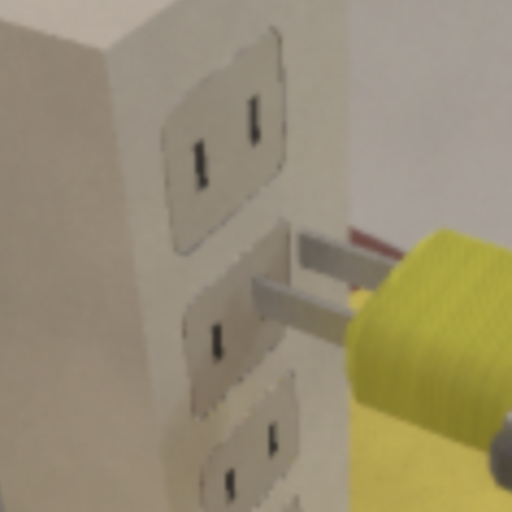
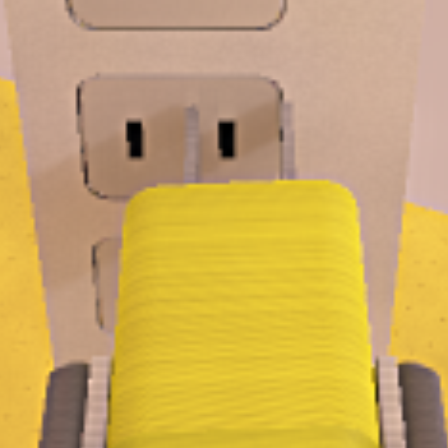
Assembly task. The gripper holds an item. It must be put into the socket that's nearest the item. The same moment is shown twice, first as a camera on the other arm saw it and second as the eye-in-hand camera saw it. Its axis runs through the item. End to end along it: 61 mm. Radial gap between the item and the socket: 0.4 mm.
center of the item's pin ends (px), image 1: [276, 269]
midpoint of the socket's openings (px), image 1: [241, 320]
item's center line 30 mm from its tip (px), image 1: [455, 334]
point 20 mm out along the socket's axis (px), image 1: [357, 363]
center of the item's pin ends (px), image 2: [240, 120]
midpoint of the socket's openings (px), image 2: [181, 140]
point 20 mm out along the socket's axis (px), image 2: [176, 240]
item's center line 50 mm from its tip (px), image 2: [243, 413]
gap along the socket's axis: 1 mm
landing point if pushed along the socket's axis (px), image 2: [240, 114]
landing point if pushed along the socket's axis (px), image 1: [269, 266]
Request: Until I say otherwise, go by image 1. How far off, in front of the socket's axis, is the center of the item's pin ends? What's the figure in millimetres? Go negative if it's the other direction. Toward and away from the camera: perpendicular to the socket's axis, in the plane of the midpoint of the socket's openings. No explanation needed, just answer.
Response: -3
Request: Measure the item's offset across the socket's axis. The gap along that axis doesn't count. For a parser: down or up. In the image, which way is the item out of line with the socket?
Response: up
